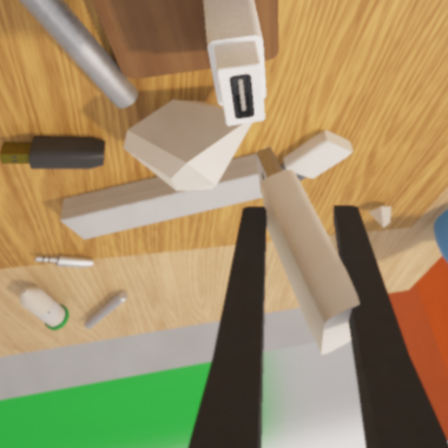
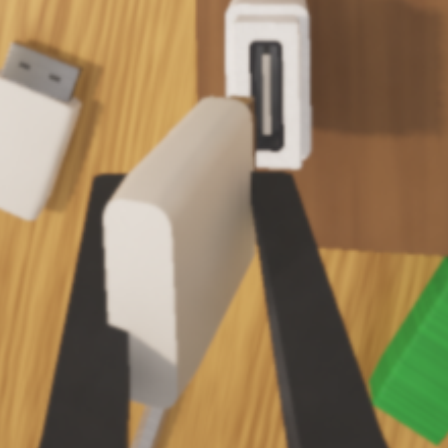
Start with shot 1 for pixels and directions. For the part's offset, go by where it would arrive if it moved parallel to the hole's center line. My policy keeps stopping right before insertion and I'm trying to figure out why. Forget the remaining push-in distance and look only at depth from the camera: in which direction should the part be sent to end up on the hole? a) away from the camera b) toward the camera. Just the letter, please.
a
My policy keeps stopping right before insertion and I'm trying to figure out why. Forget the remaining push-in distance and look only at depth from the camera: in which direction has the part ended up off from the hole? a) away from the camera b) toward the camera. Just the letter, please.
b
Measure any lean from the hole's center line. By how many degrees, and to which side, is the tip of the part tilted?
13° to the left
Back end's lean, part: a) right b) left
a
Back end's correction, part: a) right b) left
b
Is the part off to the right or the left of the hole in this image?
The right
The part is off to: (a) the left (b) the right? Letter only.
b
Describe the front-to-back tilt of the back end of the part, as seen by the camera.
Leaning toward the camera
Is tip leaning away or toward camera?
away
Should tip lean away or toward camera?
toward
